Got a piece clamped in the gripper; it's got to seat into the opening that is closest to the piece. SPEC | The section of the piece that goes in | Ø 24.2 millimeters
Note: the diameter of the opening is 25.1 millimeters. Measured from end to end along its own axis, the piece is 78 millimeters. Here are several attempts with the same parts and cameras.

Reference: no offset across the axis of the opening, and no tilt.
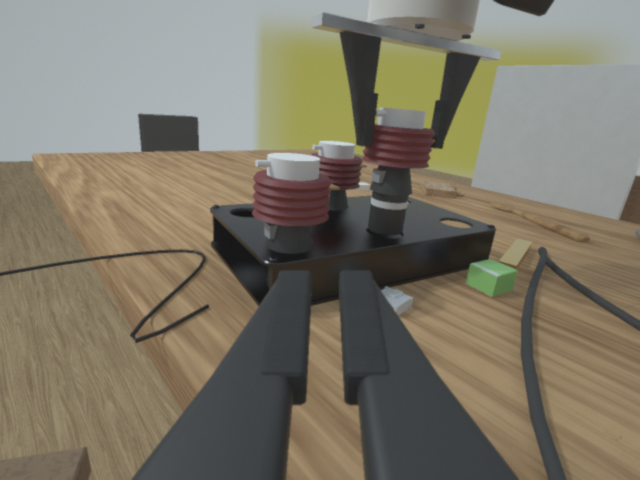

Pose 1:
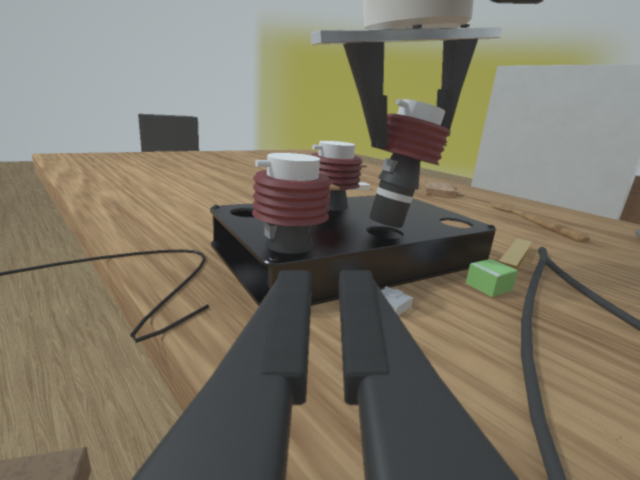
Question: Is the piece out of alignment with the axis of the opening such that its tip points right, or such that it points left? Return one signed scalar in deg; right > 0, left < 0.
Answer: -9

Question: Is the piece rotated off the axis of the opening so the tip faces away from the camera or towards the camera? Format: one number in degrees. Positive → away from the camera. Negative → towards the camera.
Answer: -7
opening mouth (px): [384, 231]
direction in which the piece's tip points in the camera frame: [-0.26, 0.93, 0.25]

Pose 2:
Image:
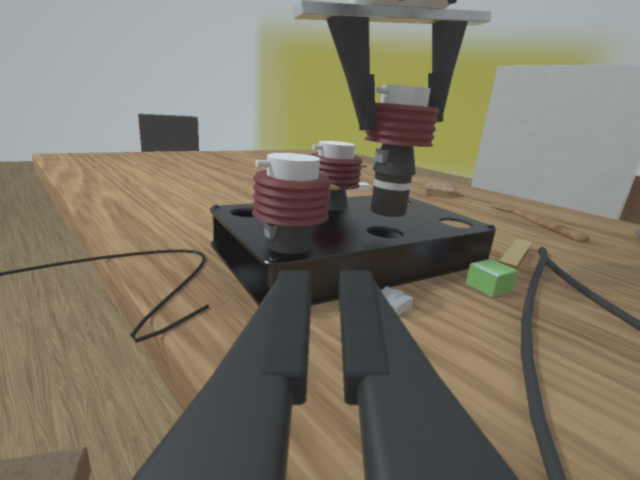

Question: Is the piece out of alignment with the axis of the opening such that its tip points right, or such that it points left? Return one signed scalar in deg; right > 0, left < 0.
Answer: 0

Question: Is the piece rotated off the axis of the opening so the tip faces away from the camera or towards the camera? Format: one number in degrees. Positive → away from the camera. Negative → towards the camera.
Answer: 0
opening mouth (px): [384, 231]
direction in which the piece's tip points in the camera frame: [-0.08, 0.93, 0.35]
